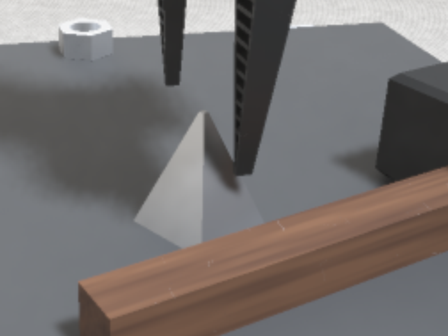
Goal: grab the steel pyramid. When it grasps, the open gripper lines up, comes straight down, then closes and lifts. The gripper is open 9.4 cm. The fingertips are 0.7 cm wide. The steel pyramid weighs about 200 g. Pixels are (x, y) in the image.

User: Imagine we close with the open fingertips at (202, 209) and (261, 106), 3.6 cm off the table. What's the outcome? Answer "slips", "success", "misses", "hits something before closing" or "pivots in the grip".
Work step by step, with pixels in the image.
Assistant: Way in: clear.
Between the pads: nothing. They close 0.2 cm to the side of it.
Answer: misses
